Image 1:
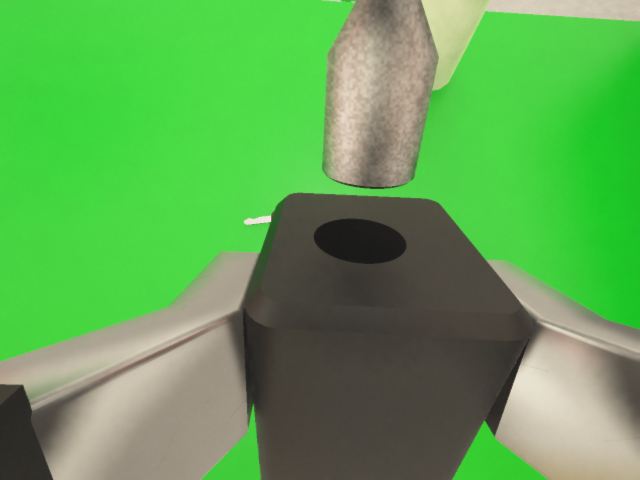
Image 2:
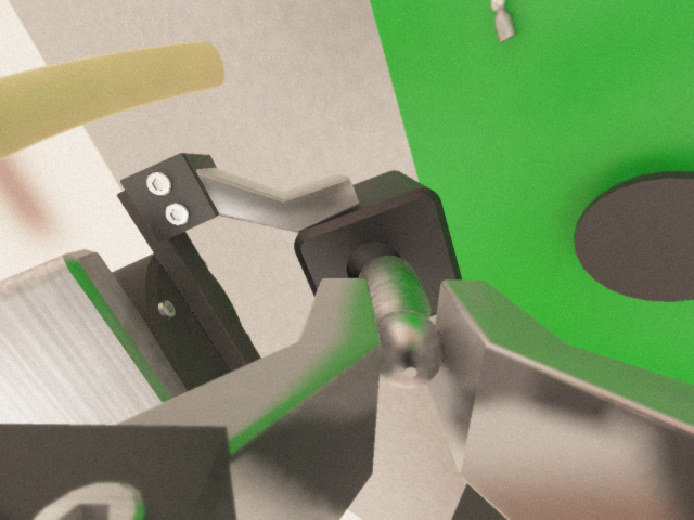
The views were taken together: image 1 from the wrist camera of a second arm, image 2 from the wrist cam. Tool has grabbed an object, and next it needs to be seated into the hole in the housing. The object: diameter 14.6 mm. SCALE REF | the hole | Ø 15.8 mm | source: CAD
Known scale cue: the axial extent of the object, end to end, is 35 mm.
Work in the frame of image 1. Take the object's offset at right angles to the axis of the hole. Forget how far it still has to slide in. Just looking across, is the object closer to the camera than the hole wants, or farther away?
farther away
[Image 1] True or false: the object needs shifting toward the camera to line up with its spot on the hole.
True
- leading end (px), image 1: [367, 173]
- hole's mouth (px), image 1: [359, 238]
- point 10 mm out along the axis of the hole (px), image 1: [366, 182]
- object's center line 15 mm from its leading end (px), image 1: [380, 66]
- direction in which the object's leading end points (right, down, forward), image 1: [-0.02, 0.85, 0.52]
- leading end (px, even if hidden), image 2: [387, 282]
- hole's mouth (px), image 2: [374, 268]
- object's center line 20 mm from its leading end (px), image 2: [397, 322]
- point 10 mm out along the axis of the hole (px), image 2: [378, 282]
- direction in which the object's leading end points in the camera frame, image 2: [0.03, -0.35, 0.94]
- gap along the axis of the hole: 10.8 mm
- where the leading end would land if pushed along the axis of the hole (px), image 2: [382, 267]
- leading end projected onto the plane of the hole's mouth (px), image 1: [359, 232]
